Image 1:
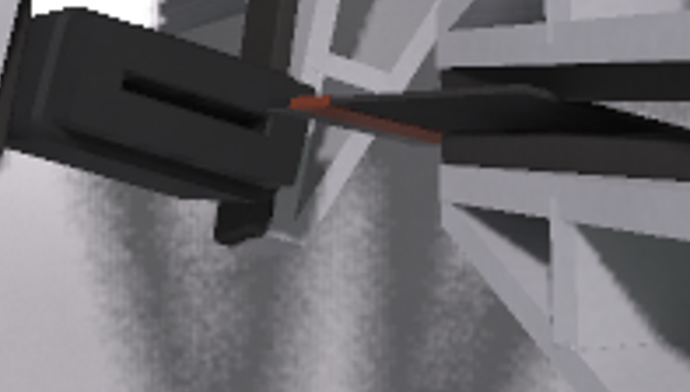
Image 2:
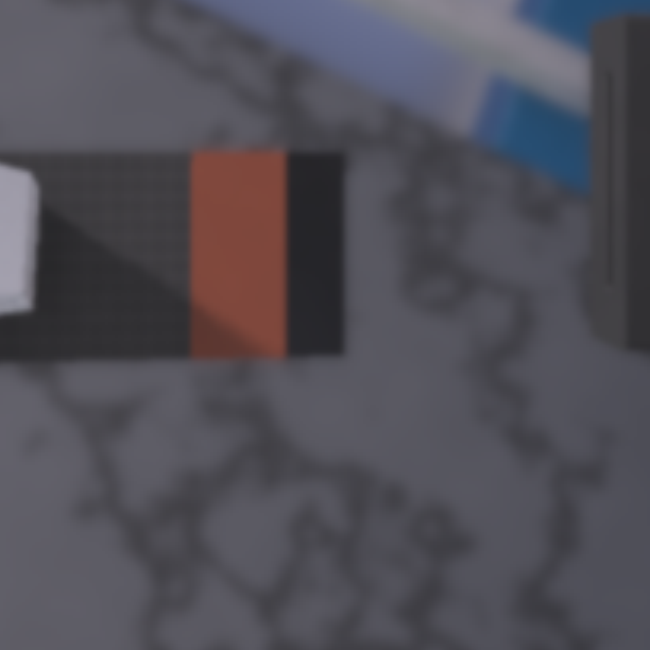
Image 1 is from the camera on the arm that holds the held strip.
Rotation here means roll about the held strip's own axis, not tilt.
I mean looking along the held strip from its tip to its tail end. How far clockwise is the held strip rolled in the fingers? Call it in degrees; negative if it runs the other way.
-14
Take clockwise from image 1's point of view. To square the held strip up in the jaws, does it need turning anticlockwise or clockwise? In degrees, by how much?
Anticlockwise, 14°
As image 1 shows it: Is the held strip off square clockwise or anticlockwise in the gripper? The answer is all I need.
Clockwise
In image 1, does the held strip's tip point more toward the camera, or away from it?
Away
